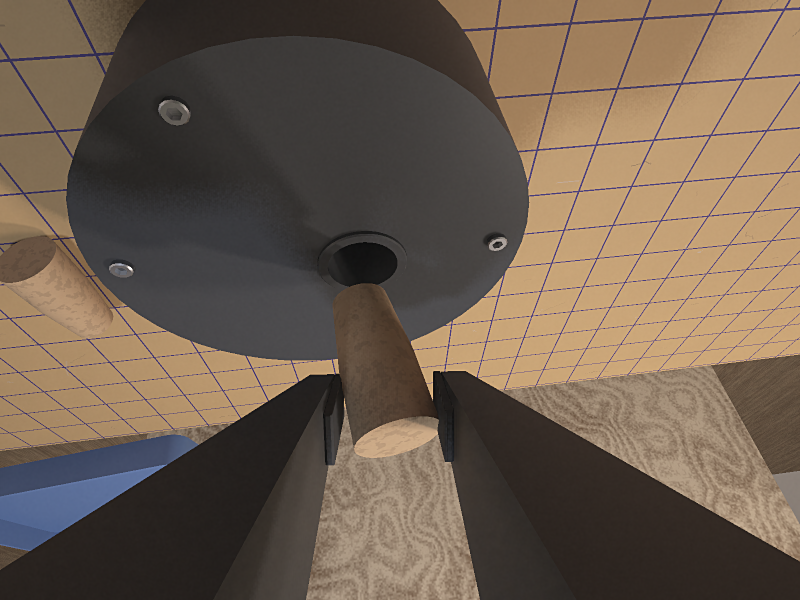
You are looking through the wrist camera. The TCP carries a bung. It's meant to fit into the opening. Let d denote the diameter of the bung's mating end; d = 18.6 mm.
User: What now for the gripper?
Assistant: Tilt the bung's rear end 8.1° to the left, pivoting on its tip. Move the bung 2 mm to the right and 1 mm toward the viewer. Then slide it straight in.
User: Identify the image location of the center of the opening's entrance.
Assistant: x=363, y=266
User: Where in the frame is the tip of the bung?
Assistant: x=359, y=301
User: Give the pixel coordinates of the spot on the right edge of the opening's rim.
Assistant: x=397, y=262
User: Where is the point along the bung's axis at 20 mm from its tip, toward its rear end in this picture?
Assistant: x=378, y=366
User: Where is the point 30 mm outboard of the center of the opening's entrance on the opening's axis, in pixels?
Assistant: x=373, y=362
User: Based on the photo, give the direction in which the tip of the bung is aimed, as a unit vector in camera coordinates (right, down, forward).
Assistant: [-0.27, -0.77, 0.57]
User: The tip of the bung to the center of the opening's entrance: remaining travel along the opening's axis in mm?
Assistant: 11 mm
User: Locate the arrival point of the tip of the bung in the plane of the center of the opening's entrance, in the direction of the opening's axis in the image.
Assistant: x=356, y=269
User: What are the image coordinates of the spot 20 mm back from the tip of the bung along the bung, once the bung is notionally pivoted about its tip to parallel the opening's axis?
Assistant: x=366, y=368
